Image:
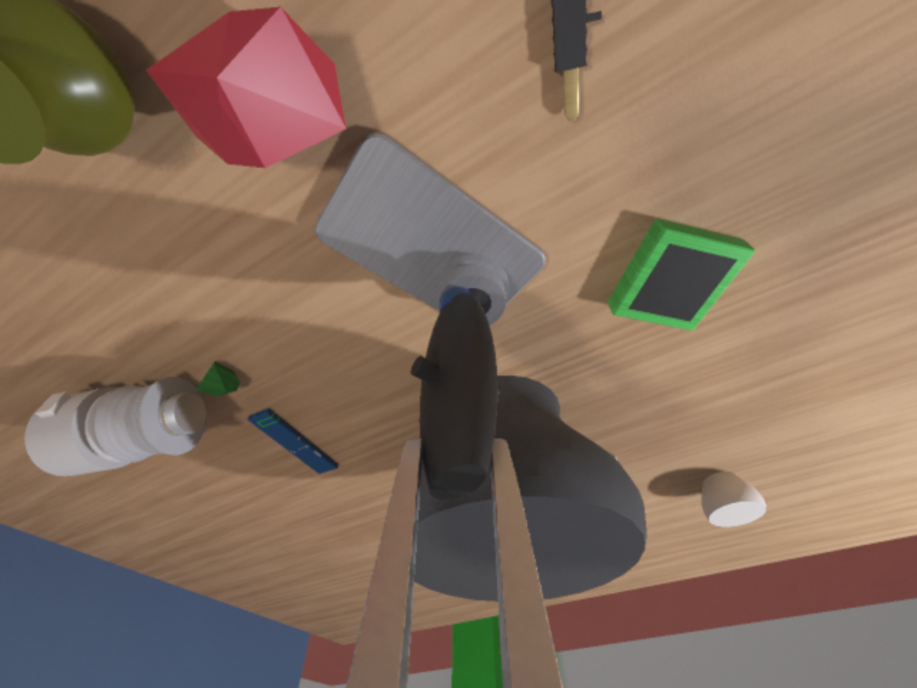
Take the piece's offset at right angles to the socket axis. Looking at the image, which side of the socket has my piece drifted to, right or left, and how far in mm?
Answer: Left, 5.9 mm
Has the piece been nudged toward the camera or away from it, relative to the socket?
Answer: Toward it
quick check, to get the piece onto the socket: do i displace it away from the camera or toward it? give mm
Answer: away from the camera, 1.8 mm
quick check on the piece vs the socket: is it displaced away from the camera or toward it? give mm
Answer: toward the camera, 1.8 mm
